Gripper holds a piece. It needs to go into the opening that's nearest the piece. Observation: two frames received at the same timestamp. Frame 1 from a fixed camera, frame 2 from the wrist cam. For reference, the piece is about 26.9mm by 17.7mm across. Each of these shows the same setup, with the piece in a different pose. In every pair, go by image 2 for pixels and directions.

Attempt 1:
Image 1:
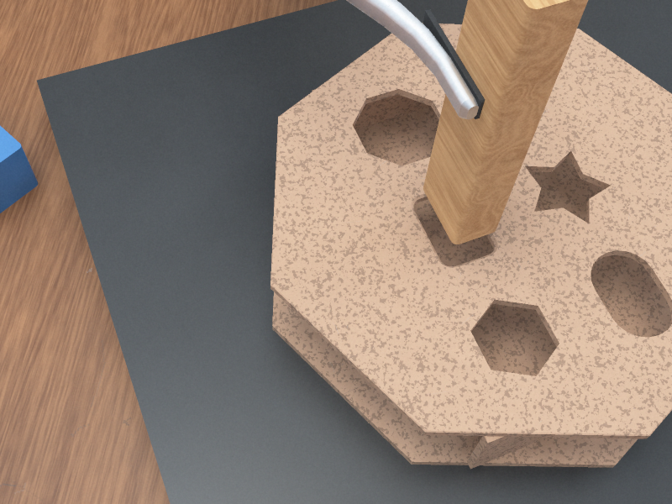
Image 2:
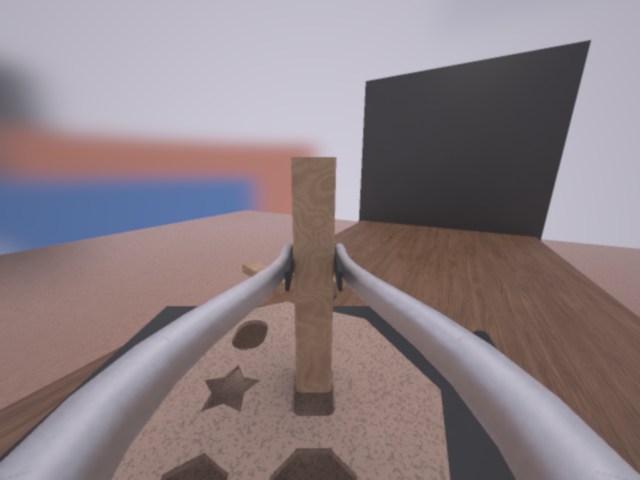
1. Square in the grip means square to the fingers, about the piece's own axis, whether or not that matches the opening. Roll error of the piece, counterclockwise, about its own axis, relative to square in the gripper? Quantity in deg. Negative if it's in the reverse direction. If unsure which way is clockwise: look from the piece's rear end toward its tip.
0.0
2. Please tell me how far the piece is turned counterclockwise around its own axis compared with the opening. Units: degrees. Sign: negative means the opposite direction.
0.0
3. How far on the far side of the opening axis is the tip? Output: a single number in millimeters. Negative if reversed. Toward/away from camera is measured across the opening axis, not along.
0.0
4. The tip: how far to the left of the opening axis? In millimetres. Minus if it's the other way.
0.0
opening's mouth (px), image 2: x=313, y=388
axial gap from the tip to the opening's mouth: 11.8 mm

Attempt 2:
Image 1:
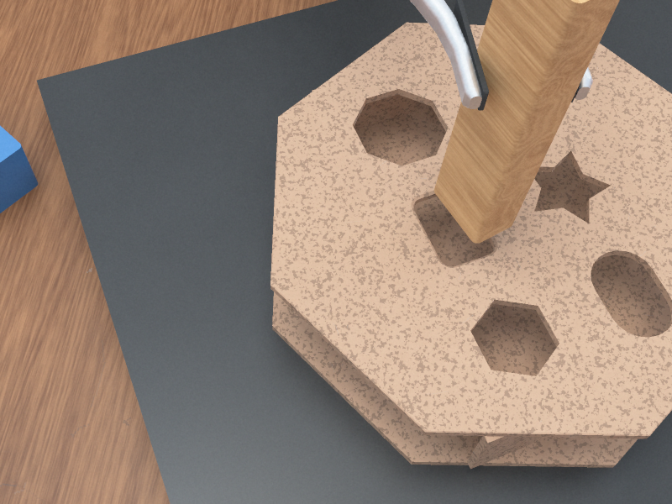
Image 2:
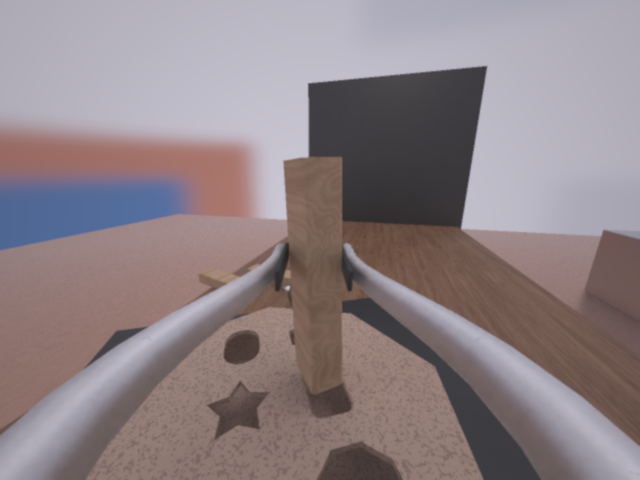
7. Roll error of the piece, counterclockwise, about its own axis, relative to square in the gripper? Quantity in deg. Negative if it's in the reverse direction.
+23.0
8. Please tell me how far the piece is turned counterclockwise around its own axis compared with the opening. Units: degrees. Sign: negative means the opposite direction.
+9.1
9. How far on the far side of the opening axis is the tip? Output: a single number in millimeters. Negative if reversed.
+0.1
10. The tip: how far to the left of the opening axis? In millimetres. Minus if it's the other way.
+4.9
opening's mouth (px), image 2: x=326, y=388
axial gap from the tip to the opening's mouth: 12.2 mm

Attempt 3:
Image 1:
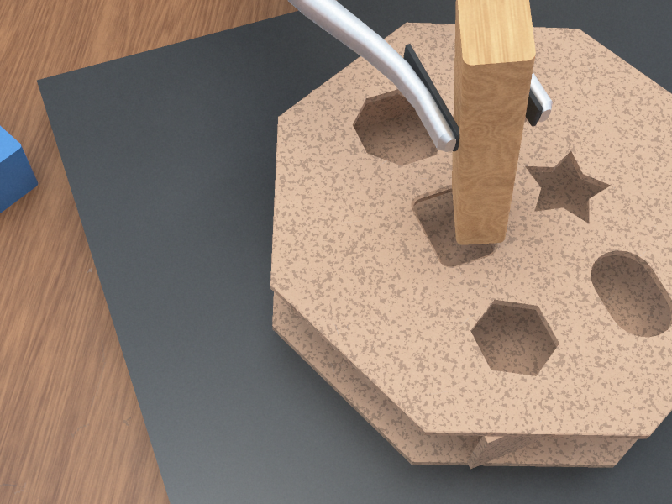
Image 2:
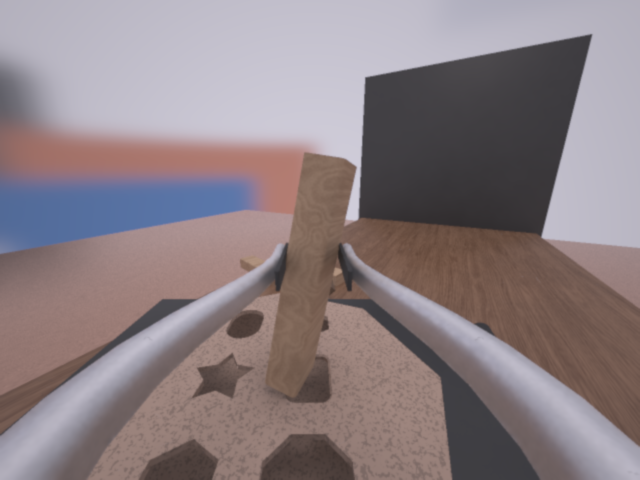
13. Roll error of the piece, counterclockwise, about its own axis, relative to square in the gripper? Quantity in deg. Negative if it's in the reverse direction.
-21.2
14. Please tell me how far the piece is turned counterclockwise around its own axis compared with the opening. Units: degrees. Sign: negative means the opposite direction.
-21.4
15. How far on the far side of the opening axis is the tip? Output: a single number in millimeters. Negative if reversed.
-0.4
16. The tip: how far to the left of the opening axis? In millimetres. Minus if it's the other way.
+10.0
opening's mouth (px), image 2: x=309, y=375
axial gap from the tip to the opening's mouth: 2.8 mm

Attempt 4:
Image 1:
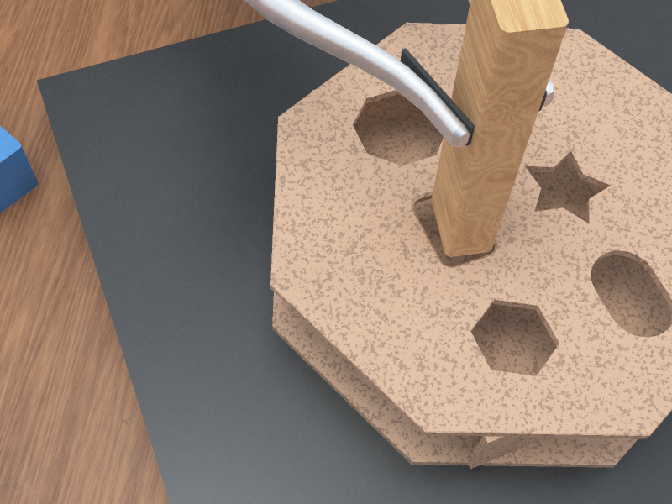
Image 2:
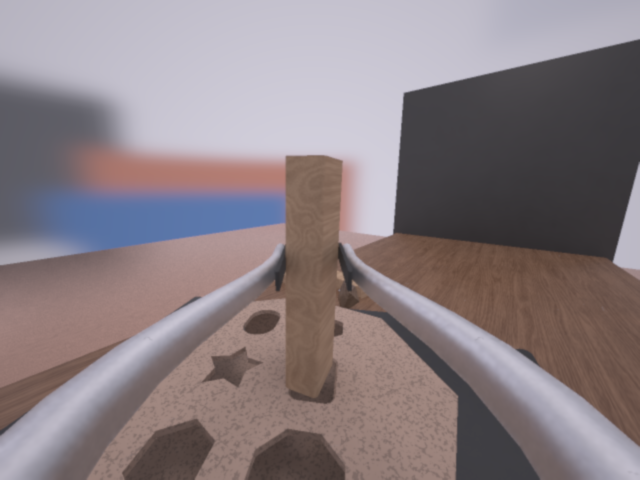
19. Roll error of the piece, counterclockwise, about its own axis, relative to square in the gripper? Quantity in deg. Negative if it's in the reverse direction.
-22.1
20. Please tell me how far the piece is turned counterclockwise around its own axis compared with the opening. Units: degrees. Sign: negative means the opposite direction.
-13.3
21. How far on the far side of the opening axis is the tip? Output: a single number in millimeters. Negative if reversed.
+1.0
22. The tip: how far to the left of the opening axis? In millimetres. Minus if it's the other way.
+2.5
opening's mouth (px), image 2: x=315, y=376
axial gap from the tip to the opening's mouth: 0.6 mm

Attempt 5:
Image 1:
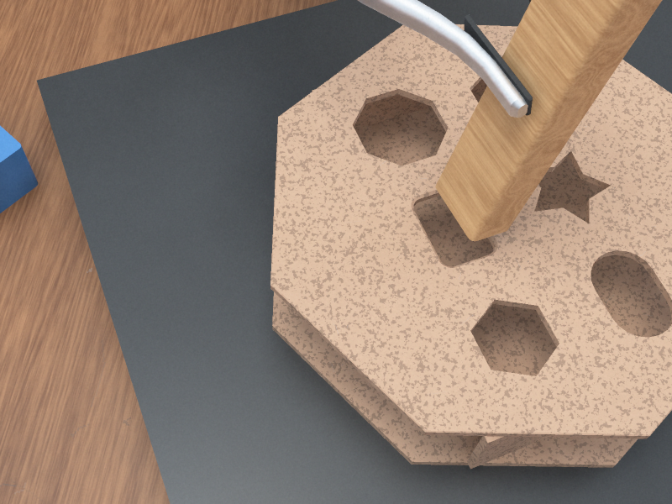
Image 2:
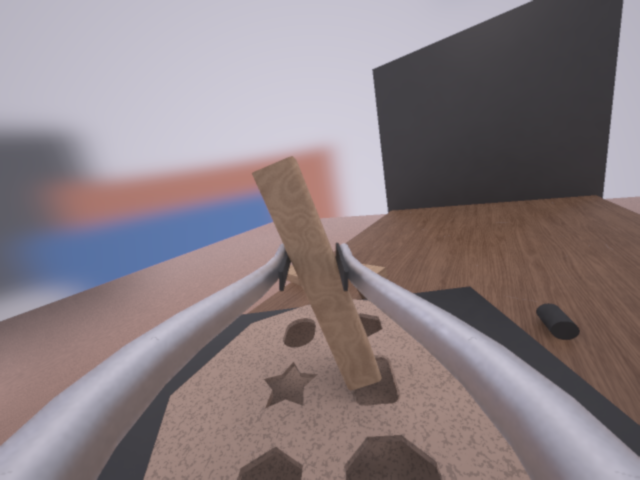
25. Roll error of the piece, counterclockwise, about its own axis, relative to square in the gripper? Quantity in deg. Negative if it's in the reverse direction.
-0.2
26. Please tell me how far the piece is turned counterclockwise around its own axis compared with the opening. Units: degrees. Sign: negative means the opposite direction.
+4.5
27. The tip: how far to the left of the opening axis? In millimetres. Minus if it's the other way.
+5.7
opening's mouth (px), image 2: x=372, y=377
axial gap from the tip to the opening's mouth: 8.7 mm

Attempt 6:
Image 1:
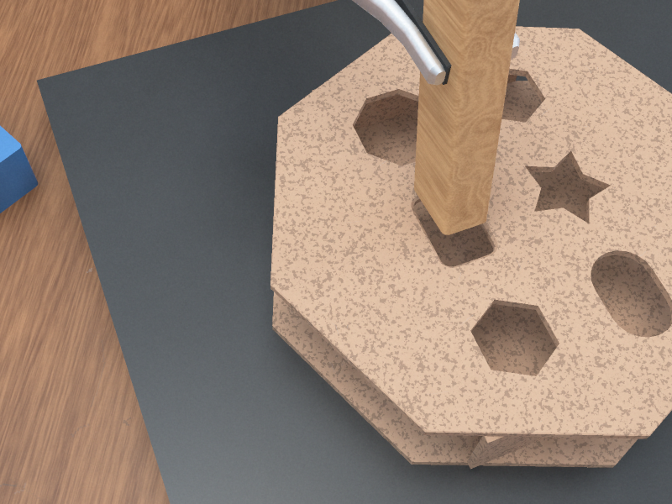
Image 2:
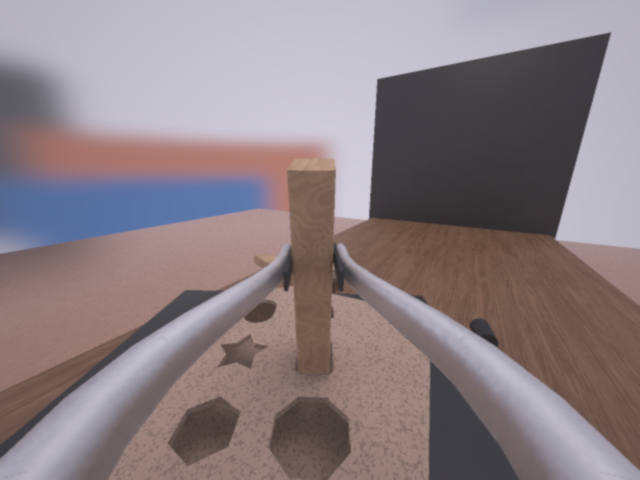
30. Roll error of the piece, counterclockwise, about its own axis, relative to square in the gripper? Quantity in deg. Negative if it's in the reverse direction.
-3.1
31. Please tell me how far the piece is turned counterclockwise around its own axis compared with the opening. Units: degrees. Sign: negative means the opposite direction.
-0.3
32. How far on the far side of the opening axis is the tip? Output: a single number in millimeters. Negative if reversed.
-6.0
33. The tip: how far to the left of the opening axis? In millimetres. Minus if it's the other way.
+0.4
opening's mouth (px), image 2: x=315, y=353
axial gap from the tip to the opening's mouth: 5.6 mm
